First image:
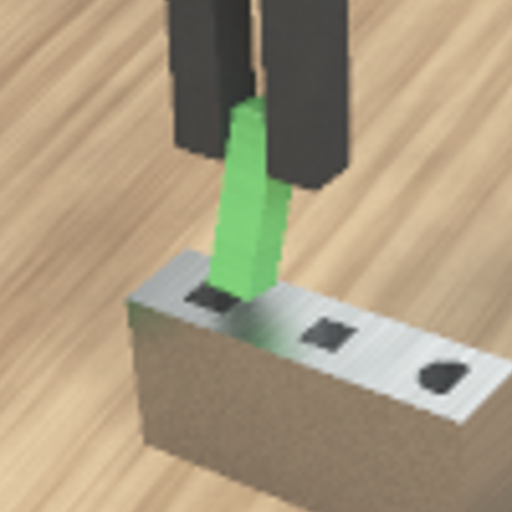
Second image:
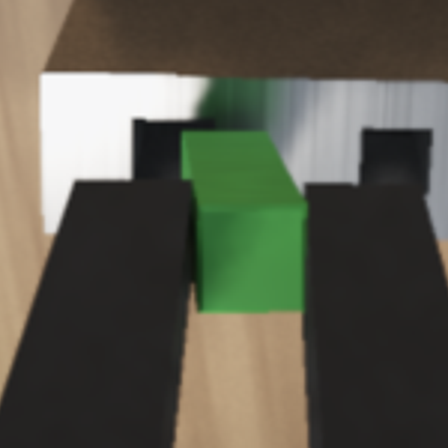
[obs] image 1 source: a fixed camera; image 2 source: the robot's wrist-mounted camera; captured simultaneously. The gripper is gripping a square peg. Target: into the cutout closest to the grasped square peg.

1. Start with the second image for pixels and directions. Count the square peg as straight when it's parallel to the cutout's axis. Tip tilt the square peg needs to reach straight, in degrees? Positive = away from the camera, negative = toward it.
-14°

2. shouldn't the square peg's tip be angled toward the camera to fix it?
yes

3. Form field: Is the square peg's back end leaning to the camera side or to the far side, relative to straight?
The back end leans 14° to the camera side.

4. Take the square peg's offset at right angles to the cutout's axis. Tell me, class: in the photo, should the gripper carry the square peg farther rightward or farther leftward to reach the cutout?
It should carry it farther leftward.

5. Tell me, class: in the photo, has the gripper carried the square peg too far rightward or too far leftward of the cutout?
It has carried it too far rightward.

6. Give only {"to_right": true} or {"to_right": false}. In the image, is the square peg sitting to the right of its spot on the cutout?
{"to_right": true}

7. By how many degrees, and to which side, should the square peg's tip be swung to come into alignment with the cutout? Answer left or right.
4 degrees, right

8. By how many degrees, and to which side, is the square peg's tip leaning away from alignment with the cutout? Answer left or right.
4 degrees, left

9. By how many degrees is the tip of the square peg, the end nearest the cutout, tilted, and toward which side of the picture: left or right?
4° to the left
